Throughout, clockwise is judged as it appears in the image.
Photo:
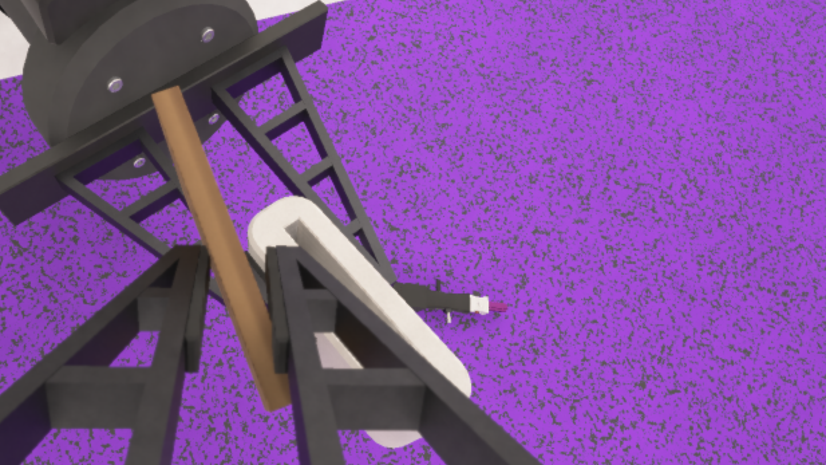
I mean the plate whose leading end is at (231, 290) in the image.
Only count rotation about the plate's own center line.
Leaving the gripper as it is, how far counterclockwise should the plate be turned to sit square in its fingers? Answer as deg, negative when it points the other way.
-21

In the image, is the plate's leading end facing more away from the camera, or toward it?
away
